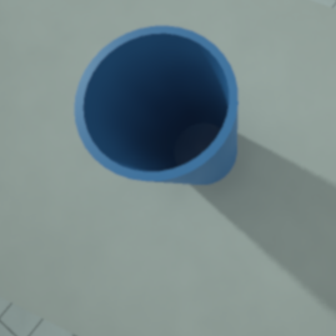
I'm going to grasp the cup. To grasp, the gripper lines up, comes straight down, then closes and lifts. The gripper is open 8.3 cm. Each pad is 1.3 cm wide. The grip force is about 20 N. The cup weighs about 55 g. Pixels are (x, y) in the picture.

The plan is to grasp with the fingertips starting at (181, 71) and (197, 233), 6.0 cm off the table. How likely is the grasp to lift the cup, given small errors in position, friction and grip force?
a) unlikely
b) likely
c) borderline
c
